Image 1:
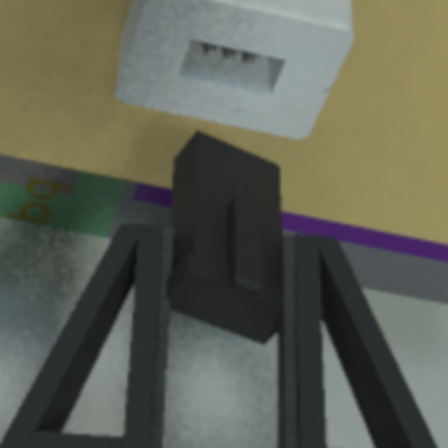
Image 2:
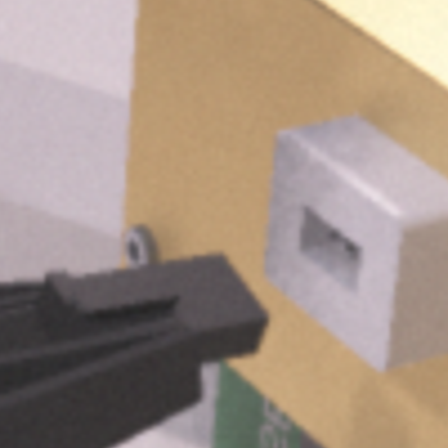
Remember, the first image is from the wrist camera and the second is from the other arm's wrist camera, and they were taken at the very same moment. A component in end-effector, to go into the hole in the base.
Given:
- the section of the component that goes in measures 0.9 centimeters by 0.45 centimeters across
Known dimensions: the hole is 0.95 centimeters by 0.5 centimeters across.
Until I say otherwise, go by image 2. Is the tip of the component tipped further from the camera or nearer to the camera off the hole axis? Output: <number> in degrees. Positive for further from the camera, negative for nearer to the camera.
2
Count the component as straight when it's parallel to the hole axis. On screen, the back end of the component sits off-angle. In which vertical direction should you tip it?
Down
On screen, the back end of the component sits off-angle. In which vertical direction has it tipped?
Up
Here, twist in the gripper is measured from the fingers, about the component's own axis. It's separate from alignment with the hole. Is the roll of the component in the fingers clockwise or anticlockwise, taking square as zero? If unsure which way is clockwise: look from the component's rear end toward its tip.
clockwise
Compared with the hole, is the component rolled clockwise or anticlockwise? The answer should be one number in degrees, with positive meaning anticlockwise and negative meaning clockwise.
-15
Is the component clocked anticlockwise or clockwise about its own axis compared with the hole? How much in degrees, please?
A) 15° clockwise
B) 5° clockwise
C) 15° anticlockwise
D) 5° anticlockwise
A
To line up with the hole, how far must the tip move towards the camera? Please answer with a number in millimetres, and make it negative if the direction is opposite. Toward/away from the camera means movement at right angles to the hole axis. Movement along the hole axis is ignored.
1.3
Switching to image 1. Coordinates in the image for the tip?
[226, 160]
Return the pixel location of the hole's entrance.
[231, 67]
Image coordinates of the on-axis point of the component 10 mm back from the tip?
[226, 237]
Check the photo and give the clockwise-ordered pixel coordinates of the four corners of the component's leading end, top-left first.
[197, 127], [279, 162], [255, 191], [173, 157]
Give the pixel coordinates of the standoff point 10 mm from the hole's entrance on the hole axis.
[230, 142]
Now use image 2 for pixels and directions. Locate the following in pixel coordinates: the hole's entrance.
[329, 250]
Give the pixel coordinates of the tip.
[242, 302]
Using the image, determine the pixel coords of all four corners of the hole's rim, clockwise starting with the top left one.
[303, 203], [361, 248], [356, 297], [298, 251]
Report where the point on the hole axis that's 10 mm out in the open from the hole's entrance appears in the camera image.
[236, 272]
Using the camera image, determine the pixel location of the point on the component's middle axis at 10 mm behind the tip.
[147, 319]
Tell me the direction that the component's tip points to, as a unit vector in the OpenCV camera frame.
[0.86, -0.16, 0.49]
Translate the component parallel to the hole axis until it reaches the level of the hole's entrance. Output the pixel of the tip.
[329, 281]
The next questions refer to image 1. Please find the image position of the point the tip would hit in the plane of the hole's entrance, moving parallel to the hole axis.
[228, 89]
